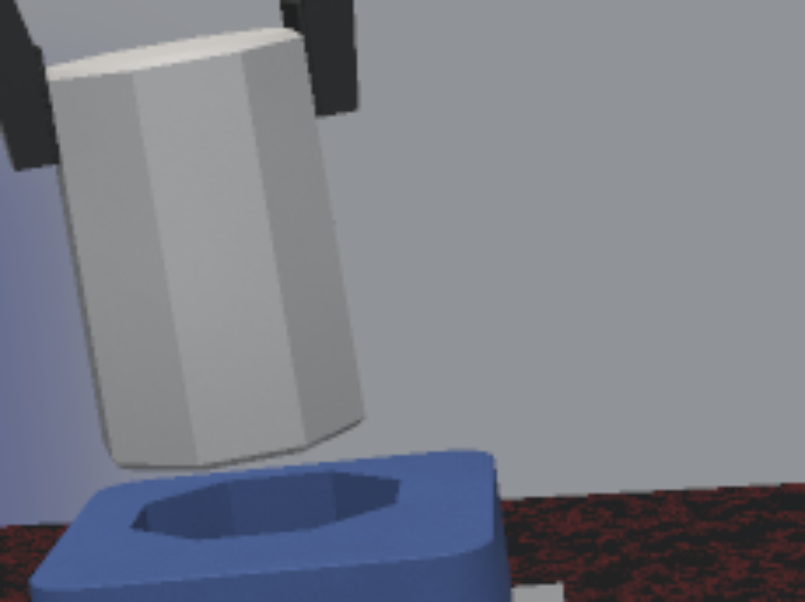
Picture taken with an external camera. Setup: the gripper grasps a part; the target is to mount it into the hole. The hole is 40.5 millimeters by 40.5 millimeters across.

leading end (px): (233, 437)
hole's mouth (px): (266, 503)
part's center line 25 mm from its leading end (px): (206, 277)
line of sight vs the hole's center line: 77.9°
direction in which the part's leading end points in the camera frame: [0.17, 0.98, 0.05]
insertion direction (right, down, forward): [0.13, 0.99, 0.02]
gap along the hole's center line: 11.2 mm
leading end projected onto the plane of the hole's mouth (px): (243, 510)
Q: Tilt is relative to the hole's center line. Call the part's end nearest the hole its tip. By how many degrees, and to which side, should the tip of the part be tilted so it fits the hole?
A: 1.9° to the left
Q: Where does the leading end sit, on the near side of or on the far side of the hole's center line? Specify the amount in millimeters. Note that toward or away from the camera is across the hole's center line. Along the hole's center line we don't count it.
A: Can't tell exactly from this view: probably between 10.0 mm to the near side and 1.0 mm to the far side. I'd look again from closer, or from another side.
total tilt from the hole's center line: 2.6°
